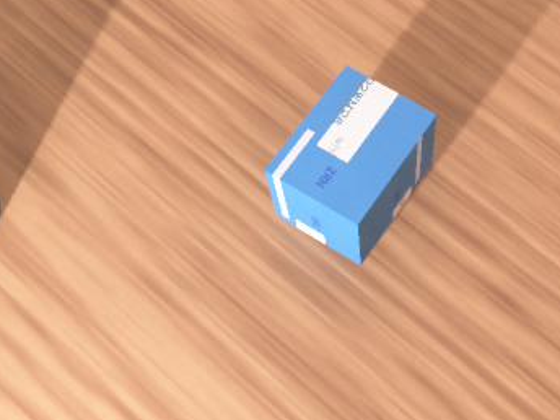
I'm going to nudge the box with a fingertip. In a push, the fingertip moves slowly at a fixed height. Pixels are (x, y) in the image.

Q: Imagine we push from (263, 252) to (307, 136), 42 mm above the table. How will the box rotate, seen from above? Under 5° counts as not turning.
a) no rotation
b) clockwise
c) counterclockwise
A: b
